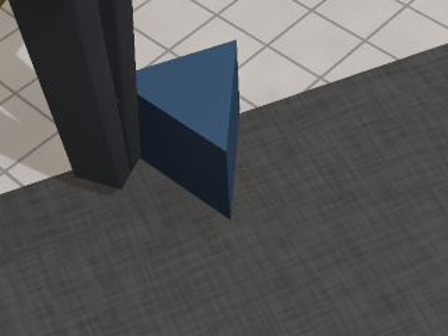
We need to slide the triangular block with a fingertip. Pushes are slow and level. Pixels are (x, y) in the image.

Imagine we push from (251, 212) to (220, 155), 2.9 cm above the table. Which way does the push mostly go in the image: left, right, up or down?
up

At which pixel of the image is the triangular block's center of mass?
(194, 123)

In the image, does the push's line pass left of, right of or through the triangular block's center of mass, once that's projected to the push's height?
Through it

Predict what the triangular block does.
It slides along with almost no turn.
